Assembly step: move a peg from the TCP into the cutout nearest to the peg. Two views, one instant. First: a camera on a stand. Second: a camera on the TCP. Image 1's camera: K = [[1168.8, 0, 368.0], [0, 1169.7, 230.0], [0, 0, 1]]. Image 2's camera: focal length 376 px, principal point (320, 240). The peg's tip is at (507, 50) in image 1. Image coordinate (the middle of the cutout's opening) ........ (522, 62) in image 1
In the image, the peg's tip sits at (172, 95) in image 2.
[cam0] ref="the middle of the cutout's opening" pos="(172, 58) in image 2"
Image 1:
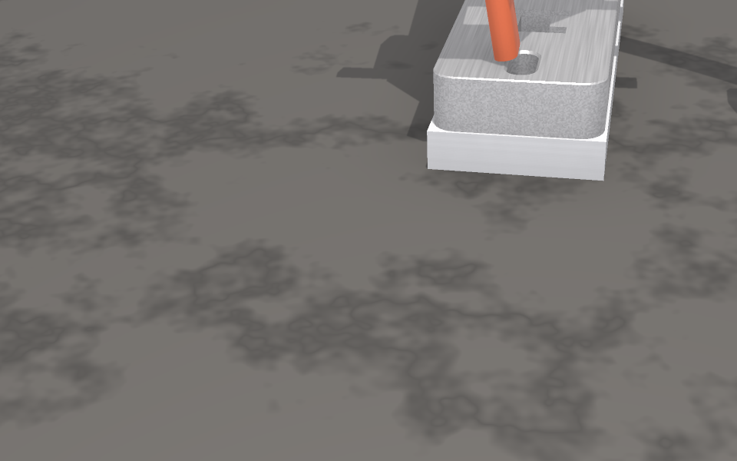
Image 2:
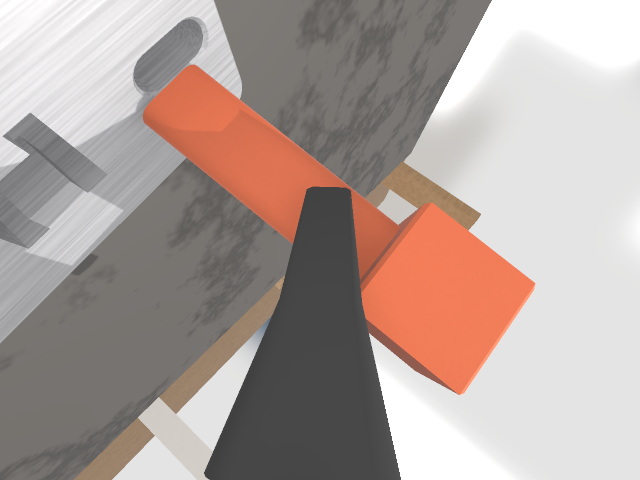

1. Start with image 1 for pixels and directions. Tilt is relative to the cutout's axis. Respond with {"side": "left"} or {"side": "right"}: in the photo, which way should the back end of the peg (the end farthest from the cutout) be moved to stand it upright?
{"side": "right"}
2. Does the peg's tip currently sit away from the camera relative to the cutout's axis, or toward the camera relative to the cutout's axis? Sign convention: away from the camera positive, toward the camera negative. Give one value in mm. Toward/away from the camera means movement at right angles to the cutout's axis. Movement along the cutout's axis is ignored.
6.5
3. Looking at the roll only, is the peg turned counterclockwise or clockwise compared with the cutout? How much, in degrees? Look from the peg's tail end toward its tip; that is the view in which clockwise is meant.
counterclockwise, 2°
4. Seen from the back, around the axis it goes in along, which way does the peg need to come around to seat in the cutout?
Clockwise
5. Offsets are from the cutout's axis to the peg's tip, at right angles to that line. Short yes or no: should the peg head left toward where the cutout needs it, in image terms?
No
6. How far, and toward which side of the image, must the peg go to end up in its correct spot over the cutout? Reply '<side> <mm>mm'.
right 5.8mm
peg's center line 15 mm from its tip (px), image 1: (501, 12)
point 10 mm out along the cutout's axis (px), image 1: (523, 36)
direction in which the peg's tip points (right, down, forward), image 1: [0.20, 0.86, 0.47]
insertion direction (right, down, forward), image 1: [0.04, 0.86, 0.50]
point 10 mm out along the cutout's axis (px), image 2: (201, 78)
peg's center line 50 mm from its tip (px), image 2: (322, 215)
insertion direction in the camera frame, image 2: [-0.77, -0.59, 0.22]
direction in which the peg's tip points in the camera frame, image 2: [-0.78, -0.63, 0.06]
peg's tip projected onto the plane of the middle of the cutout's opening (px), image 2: (167, 91)
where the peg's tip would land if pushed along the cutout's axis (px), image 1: (507, 55)
